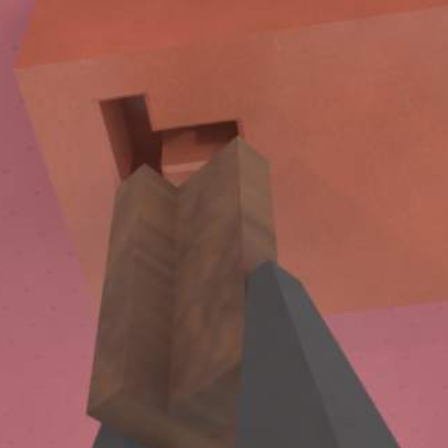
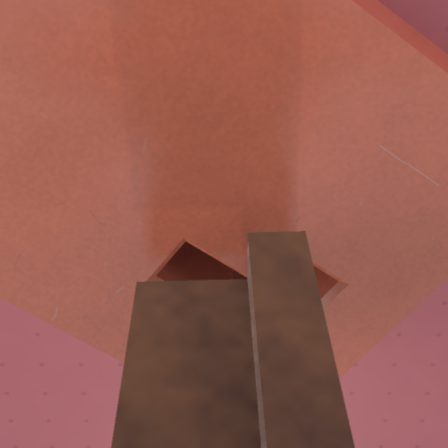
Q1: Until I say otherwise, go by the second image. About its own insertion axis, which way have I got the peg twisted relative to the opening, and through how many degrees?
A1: Counterclockwise, through 37.6 degrees.
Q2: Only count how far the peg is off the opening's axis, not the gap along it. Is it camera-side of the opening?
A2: Yes.
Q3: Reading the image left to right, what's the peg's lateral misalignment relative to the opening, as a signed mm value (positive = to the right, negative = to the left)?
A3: -1.8 mm
